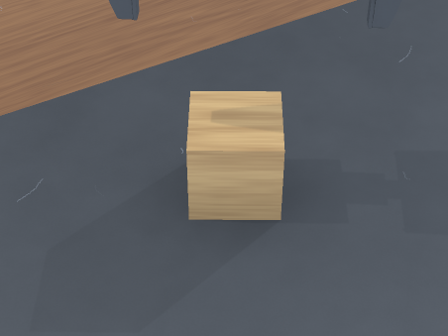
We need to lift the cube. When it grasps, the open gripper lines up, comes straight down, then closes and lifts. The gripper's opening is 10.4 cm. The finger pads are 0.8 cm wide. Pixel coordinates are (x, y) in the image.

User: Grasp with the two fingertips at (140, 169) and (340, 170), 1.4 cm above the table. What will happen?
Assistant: It's held firmly, and lifts cleanly.
